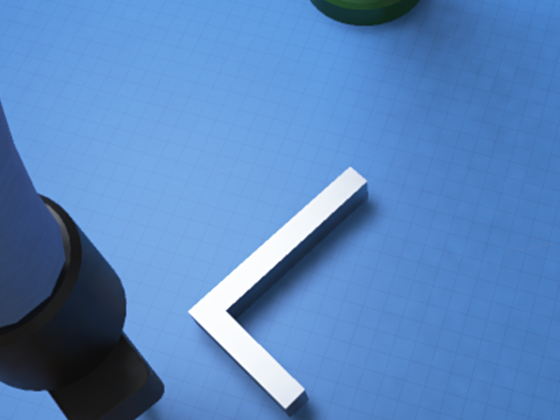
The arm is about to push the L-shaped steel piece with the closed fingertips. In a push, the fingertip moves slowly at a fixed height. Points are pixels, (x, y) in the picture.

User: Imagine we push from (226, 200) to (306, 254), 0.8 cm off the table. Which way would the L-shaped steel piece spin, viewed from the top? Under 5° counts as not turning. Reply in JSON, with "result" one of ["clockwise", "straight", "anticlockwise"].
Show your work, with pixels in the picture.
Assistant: In the picture, it goes mostly right.
The center of mass is at (274, 287).
The push's line passes above the center of mass.
Pushing right, above the center of mass, turns it clockwise.
Answer: {"result": "clockwise"}
